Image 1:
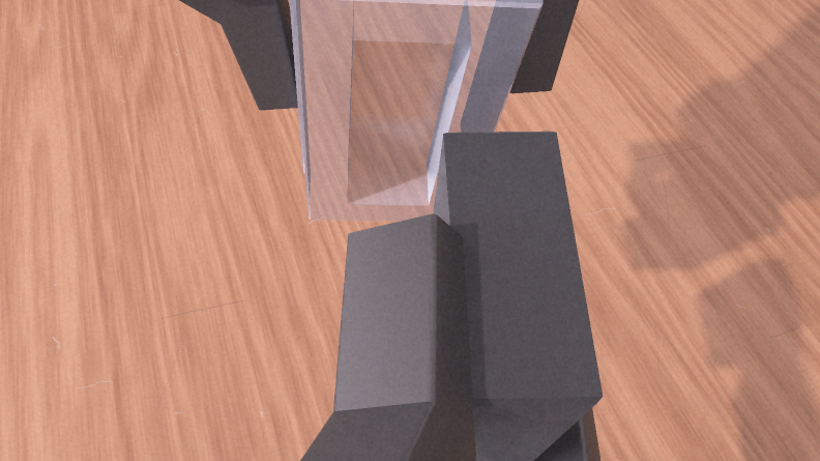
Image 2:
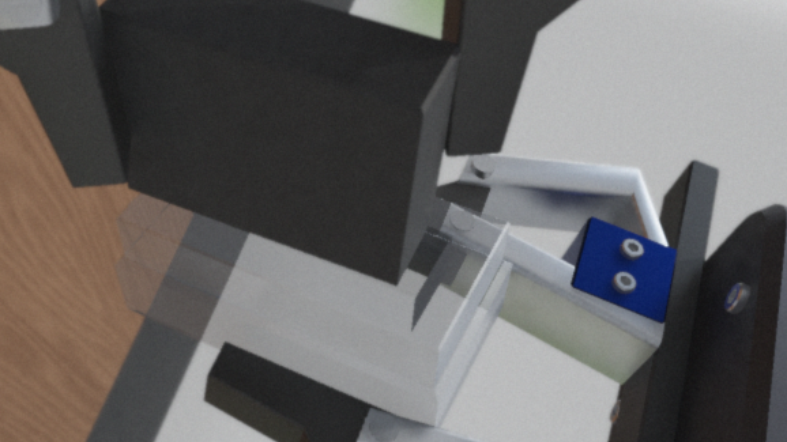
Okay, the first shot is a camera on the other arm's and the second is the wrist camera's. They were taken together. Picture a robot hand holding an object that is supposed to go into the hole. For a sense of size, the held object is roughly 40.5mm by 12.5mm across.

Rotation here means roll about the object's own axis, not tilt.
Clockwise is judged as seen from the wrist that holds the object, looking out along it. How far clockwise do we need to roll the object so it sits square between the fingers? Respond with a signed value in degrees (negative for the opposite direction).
-29.0

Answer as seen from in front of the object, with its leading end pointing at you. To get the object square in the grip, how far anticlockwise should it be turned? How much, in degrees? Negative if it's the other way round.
-29.0

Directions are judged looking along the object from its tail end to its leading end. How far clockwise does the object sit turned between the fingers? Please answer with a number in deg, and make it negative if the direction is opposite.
29.0

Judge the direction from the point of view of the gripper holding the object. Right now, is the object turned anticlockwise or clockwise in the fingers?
Clockwise

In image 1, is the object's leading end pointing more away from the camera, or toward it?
Away
